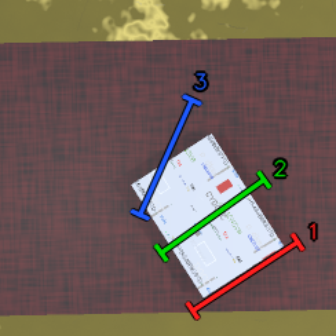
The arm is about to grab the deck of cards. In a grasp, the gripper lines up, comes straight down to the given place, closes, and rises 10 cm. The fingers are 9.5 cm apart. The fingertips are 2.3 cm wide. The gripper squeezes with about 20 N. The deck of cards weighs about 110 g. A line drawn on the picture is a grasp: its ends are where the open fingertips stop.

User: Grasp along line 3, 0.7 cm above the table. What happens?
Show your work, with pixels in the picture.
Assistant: Open fingertips: [140, 214] and [191, 100]
Way in: clear.
The fingers overlap it by 1.3 cm from their tips.
They meet a corner or a slope.
That's too steep for friction to hold.
Answer: It slips out as the fingers close.
